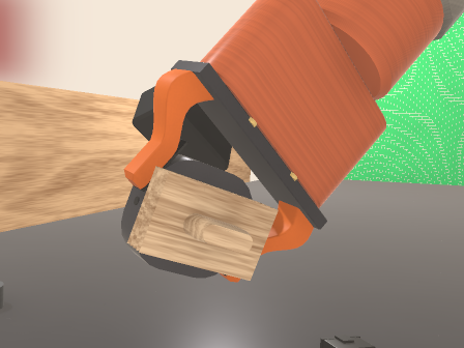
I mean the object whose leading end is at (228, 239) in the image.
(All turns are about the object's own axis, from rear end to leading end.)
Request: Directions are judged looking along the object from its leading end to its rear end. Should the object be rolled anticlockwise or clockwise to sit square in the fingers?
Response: clockwise
